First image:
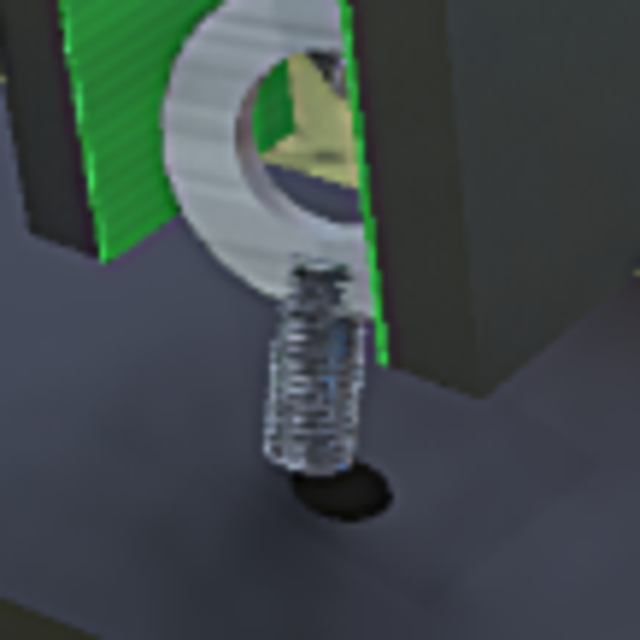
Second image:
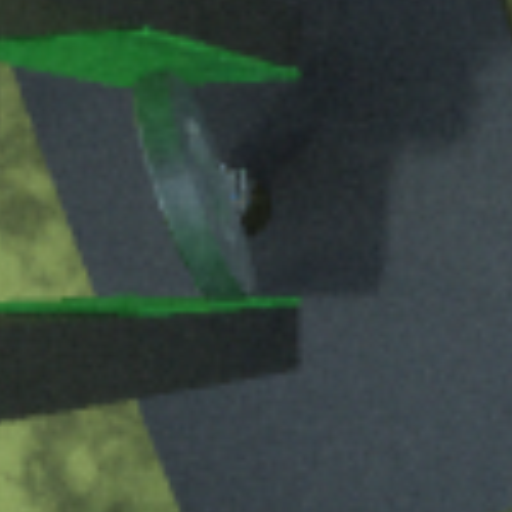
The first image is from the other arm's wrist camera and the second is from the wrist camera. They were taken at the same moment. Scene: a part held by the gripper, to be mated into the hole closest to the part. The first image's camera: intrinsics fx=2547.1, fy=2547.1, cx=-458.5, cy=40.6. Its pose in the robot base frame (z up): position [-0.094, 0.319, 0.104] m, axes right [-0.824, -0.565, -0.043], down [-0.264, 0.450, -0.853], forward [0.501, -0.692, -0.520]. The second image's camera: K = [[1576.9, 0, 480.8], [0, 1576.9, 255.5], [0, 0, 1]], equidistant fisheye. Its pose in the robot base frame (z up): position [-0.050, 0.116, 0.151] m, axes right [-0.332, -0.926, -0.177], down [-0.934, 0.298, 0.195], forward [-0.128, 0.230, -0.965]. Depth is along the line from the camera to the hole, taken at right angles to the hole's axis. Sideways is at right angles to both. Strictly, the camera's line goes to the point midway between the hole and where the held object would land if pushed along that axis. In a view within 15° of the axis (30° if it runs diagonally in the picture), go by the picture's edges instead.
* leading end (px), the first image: (307, 455)
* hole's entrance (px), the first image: (341, 488)
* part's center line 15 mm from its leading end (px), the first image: (328, 252)
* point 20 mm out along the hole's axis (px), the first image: (378, 253)
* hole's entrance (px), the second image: (244, 207)
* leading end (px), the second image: (228, 190)
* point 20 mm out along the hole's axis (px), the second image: (181, 240)
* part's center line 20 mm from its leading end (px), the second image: (199, 186)
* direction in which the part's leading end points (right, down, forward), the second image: [-0.01, -0.02, 1.00]
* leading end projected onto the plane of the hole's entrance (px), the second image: (234, 187)
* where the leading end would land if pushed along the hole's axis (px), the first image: (304, 478)
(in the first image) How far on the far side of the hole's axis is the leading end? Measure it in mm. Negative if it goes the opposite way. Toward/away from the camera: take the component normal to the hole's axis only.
0.3
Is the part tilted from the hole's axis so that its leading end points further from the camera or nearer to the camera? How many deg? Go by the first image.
nearer, 14.8 degrees
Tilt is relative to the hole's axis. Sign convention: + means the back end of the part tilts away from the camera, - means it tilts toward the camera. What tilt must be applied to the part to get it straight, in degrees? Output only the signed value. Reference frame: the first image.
-14.8
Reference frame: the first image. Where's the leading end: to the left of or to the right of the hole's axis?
left
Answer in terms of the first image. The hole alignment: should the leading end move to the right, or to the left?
right
